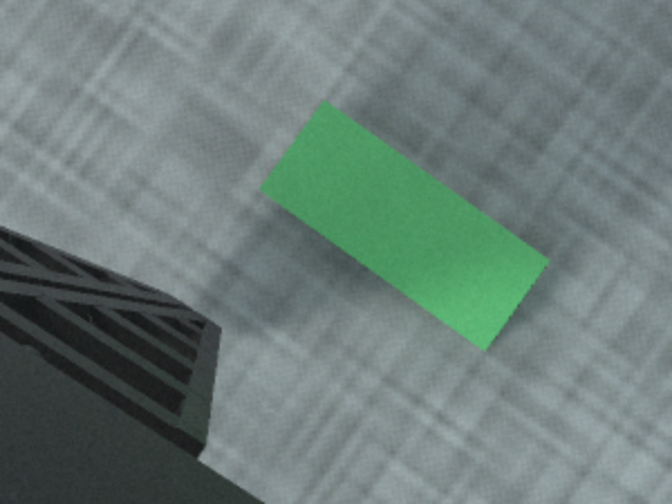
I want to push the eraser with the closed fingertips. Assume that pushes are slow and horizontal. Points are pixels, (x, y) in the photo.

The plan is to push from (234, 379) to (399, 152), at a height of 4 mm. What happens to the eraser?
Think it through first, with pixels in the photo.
In the photo, it goes mostly up.
The center of mass is at (408, 226).
The push's line passes left of the center of mass.
Pushing up, left of the center of mass, turns it clockwise.
Answer: It slides, and turns clockwise by about 35° (seen from above).
